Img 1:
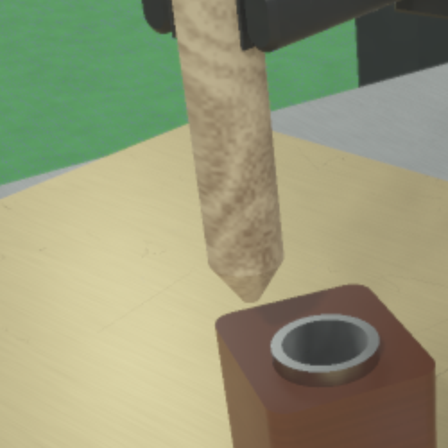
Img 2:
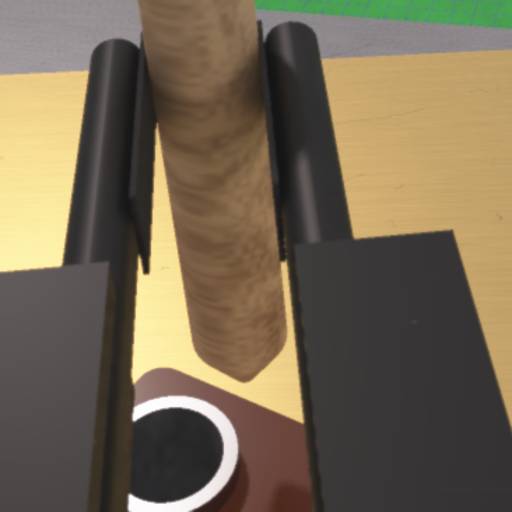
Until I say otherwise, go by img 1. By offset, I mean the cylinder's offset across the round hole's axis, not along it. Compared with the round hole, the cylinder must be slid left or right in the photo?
Right
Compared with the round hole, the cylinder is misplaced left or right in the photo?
Left
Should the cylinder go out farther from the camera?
No
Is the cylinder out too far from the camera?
Yes
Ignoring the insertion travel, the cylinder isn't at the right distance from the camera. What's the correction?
Bring it closer to the camera.
